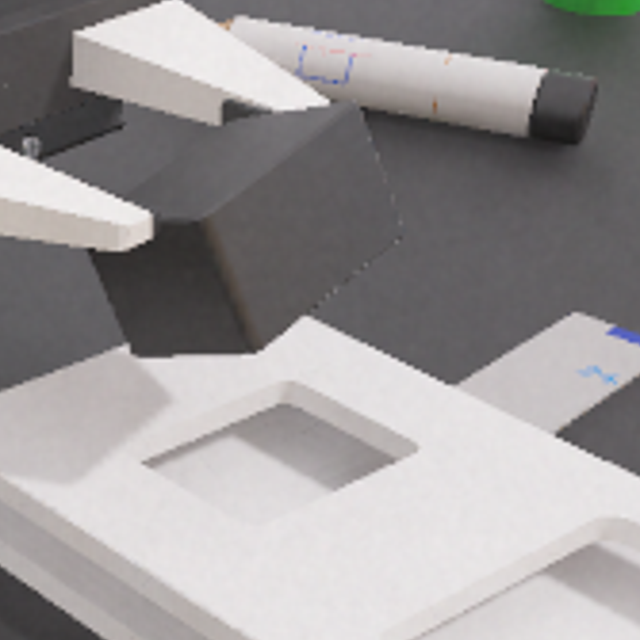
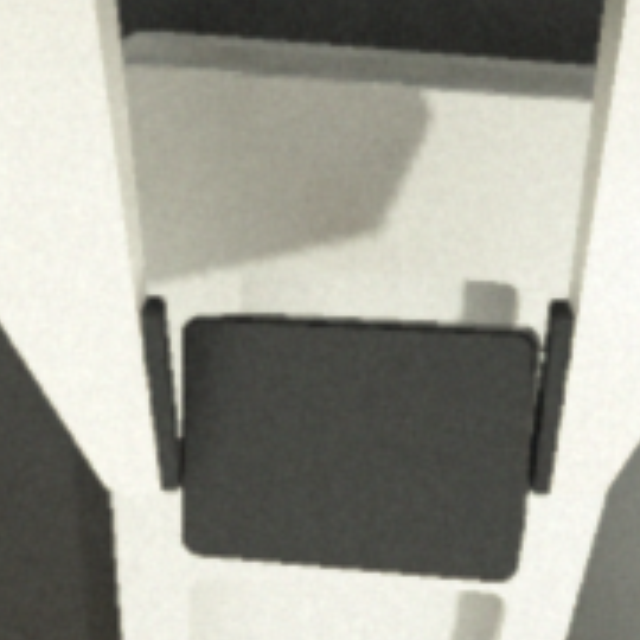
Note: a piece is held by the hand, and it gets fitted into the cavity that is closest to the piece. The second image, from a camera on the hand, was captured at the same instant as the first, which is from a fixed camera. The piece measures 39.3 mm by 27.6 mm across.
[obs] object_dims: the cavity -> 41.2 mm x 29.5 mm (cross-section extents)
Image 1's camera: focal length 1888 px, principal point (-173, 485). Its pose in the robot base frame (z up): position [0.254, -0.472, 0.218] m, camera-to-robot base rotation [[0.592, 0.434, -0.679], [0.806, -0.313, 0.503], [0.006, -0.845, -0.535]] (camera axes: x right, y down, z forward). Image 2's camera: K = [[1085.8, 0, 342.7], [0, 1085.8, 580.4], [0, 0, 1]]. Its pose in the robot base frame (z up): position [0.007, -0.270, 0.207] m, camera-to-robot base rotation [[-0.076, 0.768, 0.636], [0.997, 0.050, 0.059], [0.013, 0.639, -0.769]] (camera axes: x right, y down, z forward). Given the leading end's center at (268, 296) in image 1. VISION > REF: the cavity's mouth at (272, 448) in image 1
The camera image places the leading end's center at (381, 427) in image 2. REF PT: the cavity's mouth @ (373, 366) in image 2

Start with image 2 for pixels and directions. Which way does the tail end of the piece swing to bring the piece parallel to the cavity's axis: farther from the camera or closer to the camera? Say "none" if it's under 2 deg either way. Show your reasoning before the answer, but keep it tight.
Leading end at (381, 427)
20 mm back along its center line: (353, 446)
If it were straight, that would be at (388, 517)
The difference has a component of 62.1 px closer to the camera
At about 7.19 px/mm, that's 62.1 / 7.19 = 8.6 mm
Its tail end leans asin(8.6 / 20) = 25° that way, so its leading end points farther from the camera
So: farther

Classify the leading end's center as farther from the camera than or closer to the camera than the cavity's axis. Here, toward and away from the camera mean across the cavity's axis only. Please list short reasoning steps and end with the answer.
Image 2: leading end at (381, 427), cavity at (373, 366)
Image 1: leading end at (268, 296), cavity at (272, 448)
Let g be the gap along the axis, d the offset away from image 2's camera, and s the offset to the right in image 2
s ≈ 0.6 mm
In image 2 it looks 7.9 mm out along the axis: 0.48 g + 0.88 d = 7.9
In image 1 it looks 23.6 mm out along the axis: 0.86 g - 0.24 d + 0.44 s = 23.6
Solving: g = 25.7 mm, d = -5.1 mm
So: closer

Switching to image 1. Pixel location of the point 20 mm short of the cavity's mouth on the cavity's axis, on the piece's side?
(289, 339)

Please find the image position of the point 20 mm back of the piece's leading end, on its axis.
(223, 182)

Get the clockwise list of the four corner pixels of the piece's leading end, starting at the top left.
(132, 358), (278, 245), (406, 233), (257, 354)

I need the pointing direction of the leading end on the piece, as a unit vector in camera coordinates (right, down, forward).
[0.42, 0.85, 0.32]

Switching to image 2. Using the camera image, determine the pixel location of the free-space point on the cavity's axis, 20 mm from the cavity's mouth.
(378, 436)

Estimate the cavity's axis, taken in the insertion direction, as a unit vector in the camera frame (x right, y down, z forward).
[-0.01, -0.64, 0.77]

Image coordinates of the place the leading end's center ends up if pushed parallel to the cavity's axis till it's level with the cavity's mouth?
(374, 335)

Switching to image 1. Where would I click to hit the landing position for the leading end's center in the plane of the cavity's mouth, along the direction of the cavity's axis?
(248, 435)
